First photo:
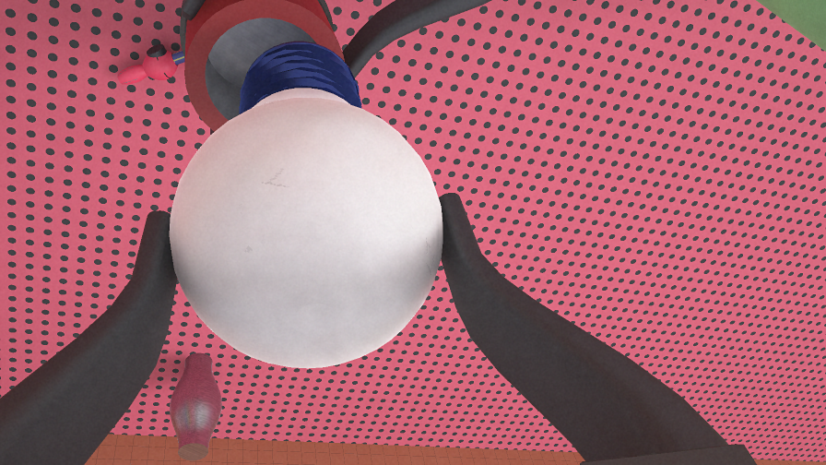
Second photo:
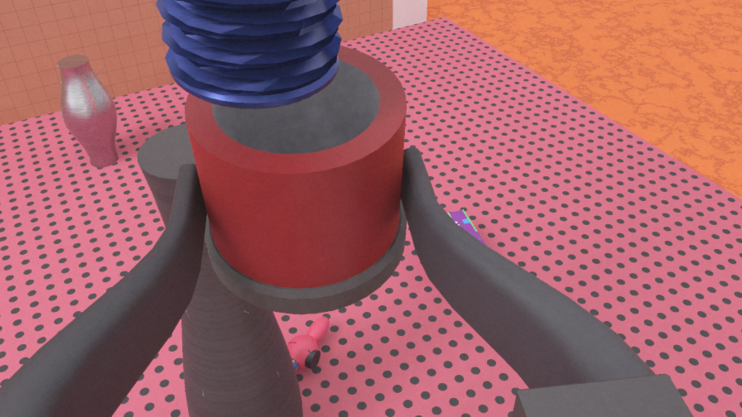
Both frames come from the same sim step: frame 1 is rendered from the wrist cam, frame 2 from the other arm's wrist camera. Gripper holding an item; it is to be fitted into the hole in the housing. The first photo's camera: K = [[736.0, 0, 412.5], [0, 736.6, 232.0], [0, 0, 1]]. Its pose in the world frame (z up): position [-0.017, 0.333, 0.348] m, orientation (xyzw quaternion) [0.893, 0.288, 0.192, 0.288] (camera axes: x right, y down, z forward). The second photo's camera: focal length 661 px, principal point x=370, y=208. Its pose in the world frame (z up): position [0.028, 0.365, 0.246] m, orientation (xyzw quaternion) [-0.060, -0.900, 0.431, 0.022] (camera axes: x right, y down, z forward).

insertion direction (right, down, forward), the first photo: [-0.24, -0.54, 0.81]
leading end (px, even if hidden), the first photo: x=300, y=94

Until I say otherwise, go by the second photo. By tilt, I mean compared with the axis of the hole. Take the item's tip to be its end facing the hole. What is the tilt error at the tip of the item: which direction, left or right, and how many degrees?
Left, 3°

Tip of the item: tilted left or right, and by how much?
Left by 3°
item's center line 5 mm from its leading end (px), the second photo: x=253, y=36
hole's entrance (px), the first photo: x=267, y=77

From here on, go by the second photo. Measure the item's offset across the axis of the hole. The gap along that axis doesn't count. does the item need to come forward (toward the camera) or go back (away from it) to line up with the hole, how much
back, 2.9 mm

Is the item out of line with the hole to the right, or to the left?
left

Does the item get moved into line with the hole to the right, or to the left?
right
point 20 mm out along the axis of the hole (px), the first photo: x=275, y=113
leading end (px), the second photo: x=255, y=66
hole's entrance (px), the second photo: x=296, y=99
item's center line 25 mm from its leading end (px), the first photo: x=304, y=148
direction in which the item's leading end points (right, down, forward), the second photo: [-0.06, 0.76, 0.65]
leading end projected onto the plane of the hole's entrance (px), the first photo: x=296, y=80
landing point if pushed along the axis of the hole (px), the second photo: x=261, y=113
